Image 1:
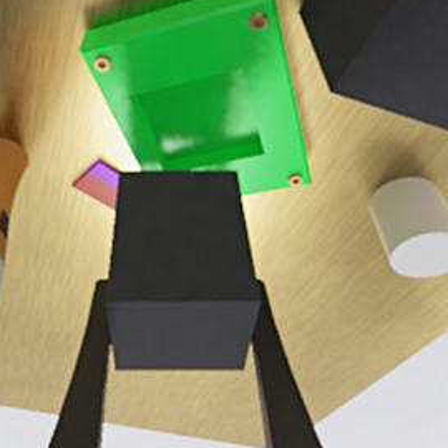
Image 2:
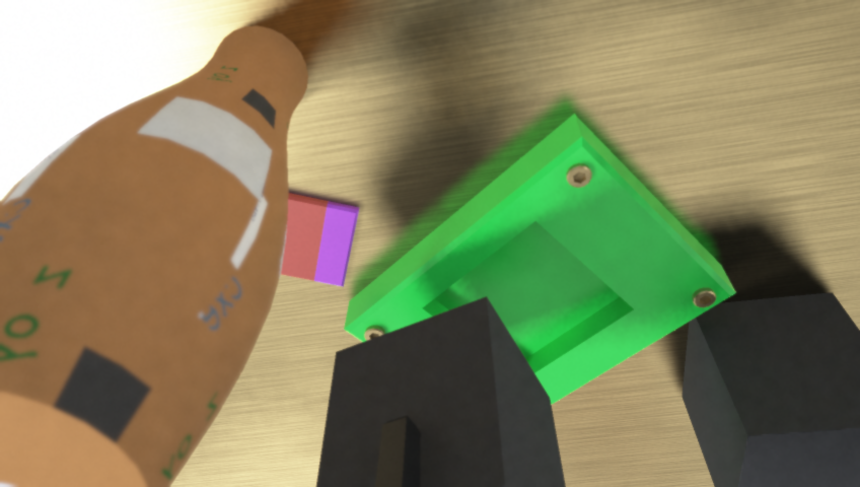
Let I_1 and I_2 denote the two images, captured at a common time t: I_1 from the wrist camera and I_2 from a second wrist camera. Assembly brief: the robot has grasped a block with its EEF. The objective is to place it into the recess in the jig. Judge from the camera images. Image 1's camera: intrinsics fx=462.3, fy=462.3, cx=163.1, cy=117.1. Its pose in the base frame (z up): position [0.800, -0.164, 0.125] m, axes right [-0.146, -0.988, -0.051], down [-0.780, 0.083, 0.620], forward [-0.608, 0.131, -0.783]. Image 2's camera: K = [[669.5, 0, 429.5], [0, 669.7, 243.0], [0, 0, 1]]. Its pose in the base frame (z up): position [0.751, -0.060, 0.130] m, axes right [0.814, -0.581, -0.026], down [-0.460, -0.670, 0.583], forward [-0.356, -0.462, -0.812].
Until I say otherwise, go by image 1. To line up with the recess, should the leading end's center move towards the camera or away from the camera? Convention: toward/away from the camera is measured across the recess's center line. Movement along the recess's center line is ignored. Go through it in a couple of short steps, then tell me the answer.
Image 1: leading end at (177, 209), recess at (199, 126)
Image 2: leading end at (446, 374), recess at (527, 308)
Let g be the gap along the axis, d the offset away from image 1's camera, and s the offset to the right in image 1
s ≈ -6.6 mm
In image 1 it looks 25.4 mm out along the axis: 0.64 g + 0.77 d + 0.03 s = 25.4
In image 2 it looks -18.9 mm across the axis (right is positive): -0.95 d + 0.3 s = -18.9
Solving: g = 18.6 mm, d = 17.8 mm
Answer: Towards
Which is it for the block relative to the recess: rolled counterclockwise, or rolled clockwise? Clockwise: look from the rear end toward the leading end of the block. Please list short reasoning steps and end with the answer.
Across its leading end, its midline runs from (122, 209) to (232, 209)
Matched to the recess, that would run from (126, 220) to (230, 197)
So it's rolled about 19° clockwise
Answer: Clockwise
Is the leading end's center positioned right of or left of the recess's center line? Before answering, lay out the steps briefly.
Leading end at (177, 209), recess at (199, 126)
Gap along the axis ≈ 18.7 mm
Pushed straight in, it lands at (178, 166)
Its miss has a component of 20.2 px left
Scale that way ≈ 3.05 px/mm
Offset = 20.2 / 3.05 = 6.6 mm
Answer: Left
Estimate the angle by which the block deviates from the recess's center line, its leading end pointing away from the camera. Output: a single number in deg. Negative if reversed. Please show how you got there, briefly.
If it were straight, the block would be seen about 50° from end-on
It's seen about 49° from end-on
Its rear end leans 50 - 49 = 1° towards the camera, so its leading end points away from the camera
Answer: 1
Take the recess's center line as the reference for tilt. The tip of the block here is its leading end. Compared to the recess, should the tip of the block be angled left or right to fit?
Right.
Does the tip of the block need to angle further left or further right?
Further right
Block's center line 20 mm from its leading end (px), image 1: (178, 265)
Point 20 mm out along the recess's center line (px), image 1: (200, 171)
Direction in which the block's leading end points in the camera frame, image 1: [0.00, -0.62, 0.79]
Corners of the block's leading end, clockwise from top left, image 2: (336, 351), (486, 295), (550, 397), (413, 439)
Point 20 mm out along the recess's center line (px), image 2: (536, 372)
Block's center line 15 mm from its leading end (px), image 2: (447, 434)
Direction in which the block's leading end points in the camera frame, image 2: [0.00, -0.62, 0.79]
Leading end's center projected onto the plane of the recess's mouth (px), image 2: (446, 316)
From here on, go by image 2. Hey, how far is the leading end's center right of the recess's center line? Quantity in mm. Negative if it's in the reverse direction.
-18.9
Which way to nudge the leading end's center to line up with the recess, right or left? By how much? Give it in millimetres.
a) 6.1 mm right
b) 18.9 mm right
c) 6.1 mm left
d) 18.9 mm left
b
